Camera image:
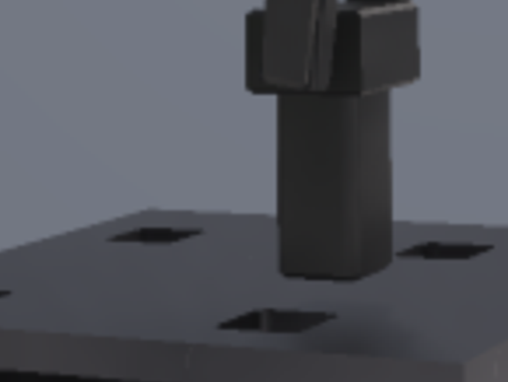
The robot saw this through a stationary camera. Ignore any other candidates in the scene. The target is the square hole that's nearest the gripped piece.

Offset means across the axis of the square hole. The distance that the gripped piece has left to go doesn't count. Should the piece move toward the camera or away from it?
toward

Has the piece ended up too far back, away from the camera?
Yes

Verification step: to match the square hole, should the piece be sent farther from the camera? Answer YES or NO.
NO

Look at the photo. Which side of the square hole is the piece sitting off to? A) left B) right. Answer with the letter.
B

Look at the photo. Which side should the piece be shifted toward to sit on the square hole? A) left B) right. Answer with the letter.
A
